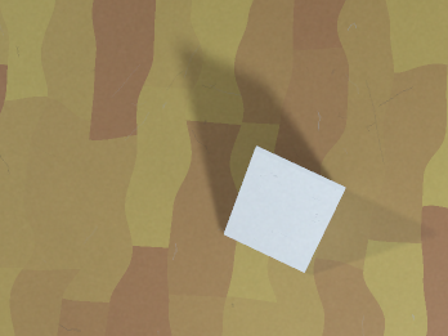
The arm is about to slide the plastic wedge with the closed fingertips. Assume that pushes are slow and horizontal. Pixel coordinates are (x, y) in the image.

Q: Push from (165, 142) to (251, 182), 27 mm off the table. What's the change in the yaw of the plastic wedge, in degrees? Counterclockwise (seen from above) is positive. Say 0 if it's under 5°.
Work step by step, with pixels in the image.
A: In the image, it goes mostly right.
The center of mass is at (287, 200).
The push's line passes through the center of mass.
Pushing right, through the center of mass, slides it with almost no turn.
Answer: 0
